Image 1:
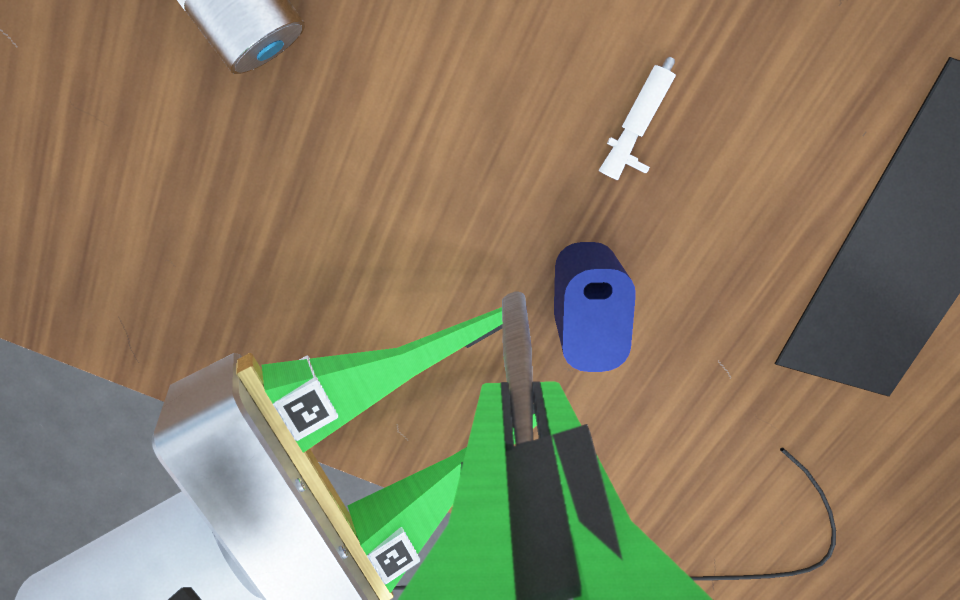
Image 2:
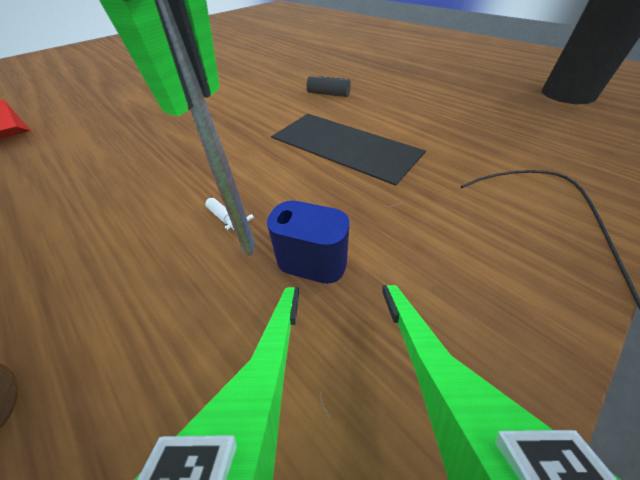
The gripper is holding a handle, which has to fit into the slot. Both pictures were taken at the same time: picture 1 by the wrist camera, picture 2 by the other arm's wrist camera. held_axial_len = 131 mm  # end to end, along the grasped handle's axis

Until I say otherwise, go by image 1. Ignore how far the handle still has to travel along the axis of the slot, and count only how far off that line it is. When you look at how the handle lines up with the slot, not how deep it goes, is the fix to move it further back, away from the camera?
Yes
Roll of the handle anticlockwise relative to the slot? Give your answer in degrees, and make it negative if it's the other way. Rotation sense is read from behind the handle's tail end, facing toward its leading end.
20
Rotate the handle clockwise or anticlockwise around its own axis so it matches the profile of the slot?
clockwise
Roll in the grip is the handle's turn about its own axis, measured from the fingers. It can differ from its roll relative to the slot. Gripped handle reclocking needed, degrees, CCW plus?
-20°
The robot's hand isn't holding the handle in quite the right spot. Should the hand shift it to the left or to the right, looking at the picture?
It should shift it to the right.
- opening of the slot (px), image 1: (598, 291)
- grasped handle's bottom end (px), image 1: (513, 295)
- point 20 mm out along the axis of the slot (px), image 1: (607, 311)
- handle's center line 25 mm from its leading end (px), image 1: (515, 323)
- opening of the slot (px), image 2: (284, 216)
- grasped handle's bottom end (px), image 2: (250, 251)
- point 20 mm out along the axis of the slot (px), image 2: (279, 188)
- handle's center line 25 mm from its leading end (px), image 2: (236, 212)
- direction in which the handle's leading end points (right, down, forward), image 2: [0.03, 0.65, 0.76]
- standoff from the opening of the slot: 8.1 mm
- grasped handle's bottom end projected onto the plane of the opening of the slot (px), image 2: (254, 261)
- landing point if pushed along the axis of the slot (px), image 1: (512, 288)
